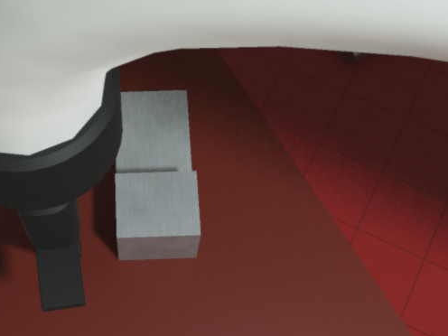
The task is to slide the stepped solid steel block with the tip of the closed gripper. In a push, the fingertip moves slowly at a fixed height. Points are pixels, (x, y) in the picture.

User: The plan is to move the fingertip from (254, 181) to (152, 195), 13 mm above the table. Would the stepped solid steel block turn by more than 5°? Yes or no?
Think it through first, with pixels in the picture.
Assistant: In the picture, it goes mostly left.
The center of mass is at (155, 193).
The push's line passes through the center of mass.
Pushing left, through the center of mass, slides it with almost no turn.
Answer: No
